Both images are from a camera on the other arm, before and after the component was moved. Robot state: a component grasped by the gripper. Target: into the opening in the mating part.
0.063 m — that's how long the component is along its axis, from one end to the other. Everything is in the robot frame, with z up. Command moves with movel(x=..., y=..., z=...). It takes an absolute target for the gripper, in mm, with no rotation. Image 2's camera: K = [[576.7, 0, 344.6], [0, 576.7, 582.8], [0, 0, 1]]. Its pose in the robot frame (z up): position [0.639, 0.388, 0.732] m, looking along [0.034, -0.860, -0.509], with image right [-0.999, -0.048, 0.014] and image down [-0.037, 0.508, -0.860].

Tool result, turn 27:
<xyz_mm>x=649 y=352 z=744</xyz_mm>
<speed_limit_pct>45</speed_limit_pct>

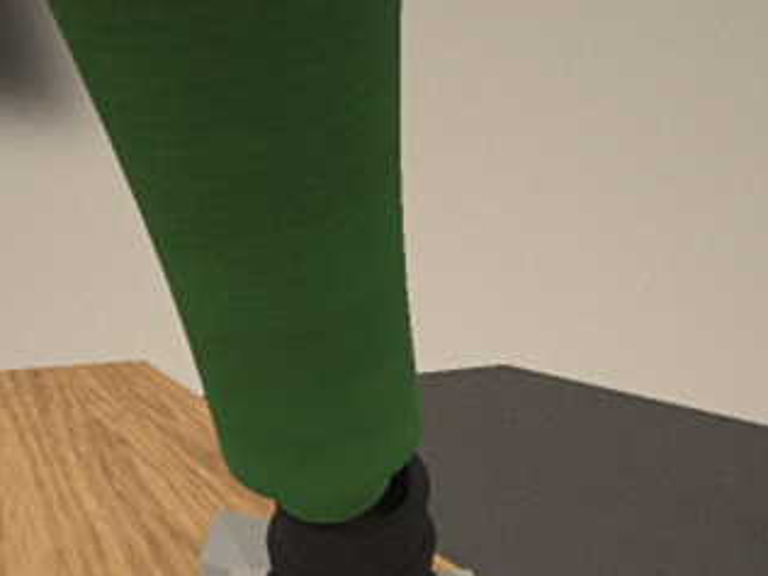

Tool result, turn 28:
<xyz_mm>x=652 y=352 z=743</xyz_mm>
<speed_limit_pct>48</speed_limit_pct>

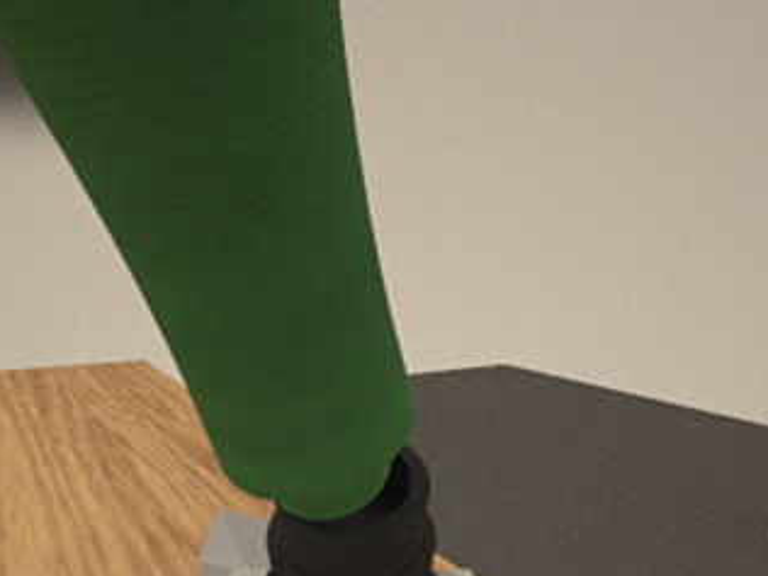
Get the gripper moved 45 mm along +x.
movel(x=697, y=352, z=743)

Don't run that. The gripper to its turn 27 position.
movel(x=649, y=352, z=744)
